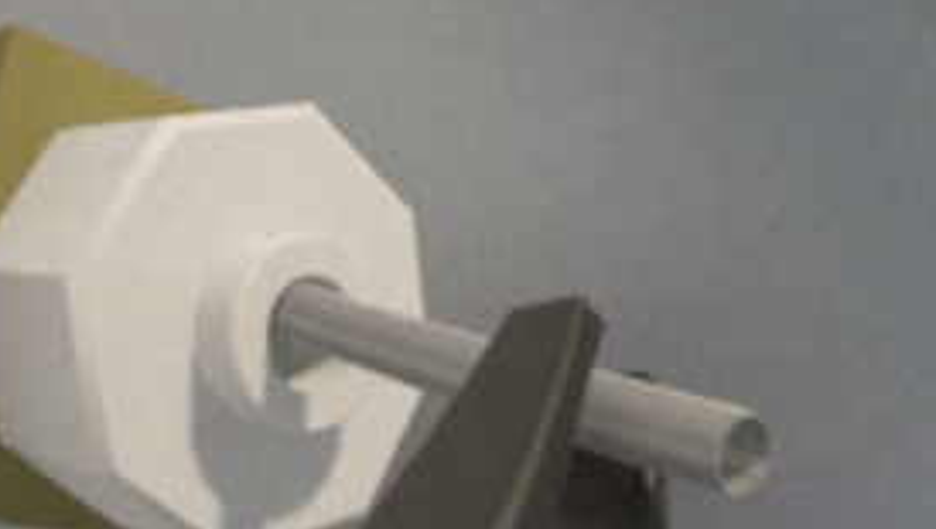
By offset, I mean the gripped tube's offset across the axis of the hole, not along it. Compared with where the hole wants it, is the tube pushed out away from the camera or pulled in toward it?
Pulled in

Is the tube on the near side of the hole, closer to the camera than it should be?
Yes

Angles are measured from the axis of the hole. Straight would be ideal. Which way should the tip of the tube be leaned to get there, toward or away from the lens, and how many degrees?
Toward the lens, 5.7°

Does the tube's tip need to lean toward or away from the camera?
It needs to lean toward the camera.

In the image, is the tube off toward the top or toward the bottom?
Top

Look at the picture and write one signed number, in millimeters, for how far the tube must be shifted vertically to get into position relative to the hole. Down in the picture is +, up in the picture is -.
+2.2 mm

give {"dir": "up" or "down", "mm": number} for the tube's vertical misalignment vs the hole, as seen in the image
{"dir": "up", "mm": 2.2}

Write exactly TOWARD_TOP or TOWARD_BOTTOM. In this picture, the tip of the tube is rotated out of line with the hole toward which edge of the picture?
TOWARD_TOP
